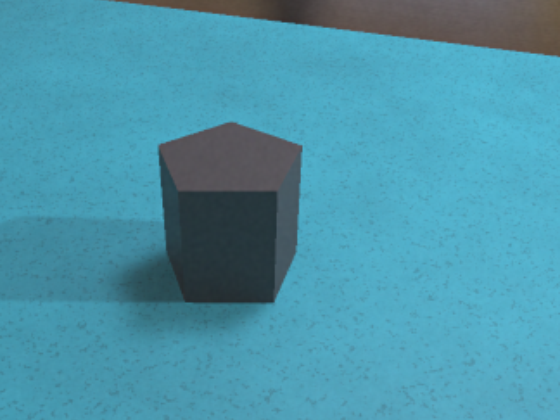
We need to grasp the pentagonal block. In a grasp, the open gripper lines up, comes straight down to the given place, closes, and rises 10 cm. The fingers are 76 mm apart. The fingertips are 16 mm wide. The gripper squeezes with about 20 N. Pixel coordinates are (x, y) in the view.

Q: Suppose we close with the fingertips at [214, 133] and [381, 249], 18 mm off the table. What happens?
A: A finger catches its edge, and pushes it aside.
